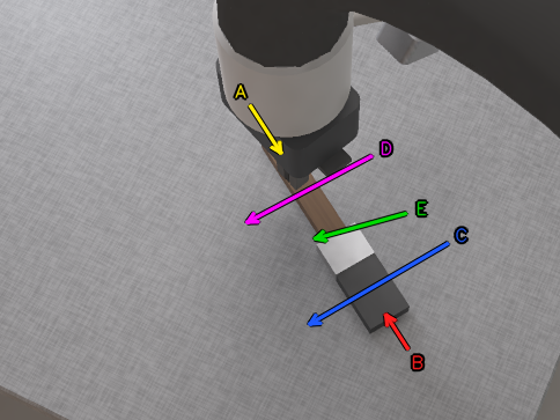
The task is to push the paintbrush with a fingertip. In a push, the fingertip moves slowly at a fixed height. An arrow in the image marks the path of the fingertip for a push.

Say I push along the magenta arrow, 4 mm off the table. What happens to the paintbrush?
It slides, and turns counterclockwise by about 40° (seen from above).
